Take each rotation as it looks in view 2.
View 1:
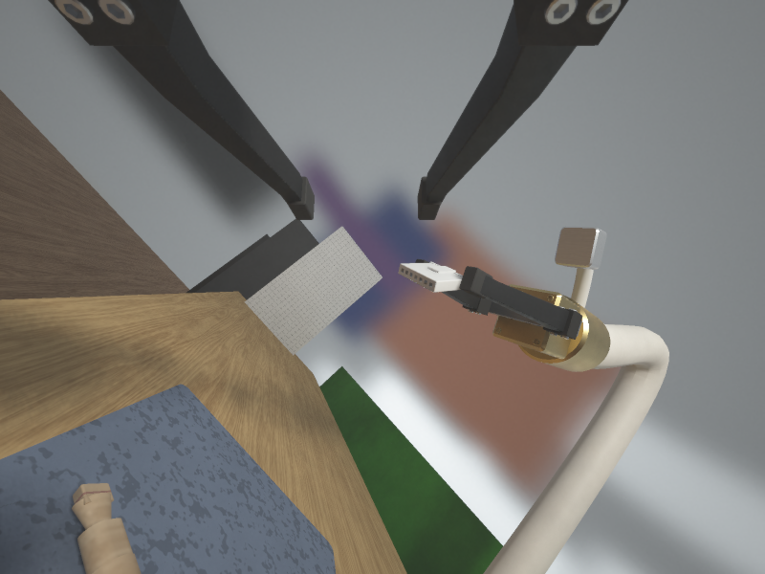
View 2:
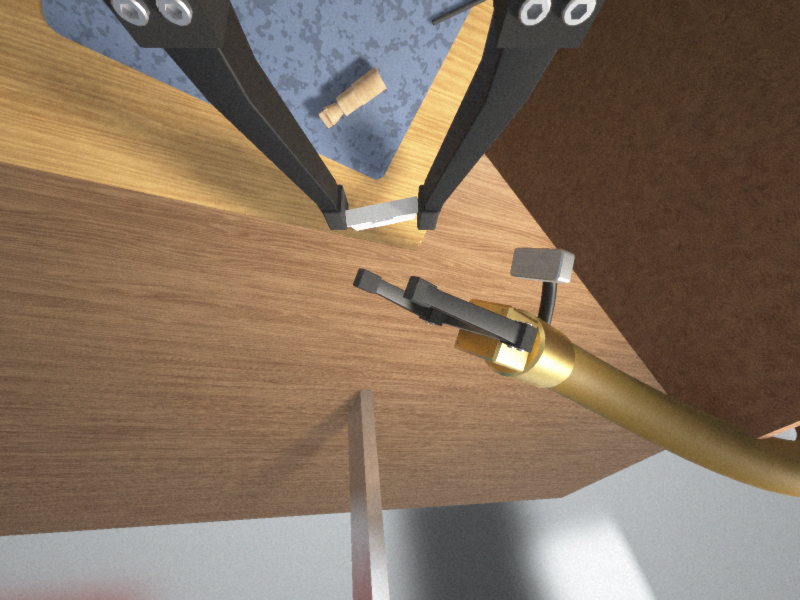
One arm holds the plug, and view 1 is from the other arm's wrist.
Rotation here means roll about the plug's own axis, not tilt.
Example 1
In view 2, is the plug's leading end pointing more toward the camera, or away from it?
Away

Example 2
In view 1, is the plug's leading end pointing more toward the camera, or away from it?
Toward

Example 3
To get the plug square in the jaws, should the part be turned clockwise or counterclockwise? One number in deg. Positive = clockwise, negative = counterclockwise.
11
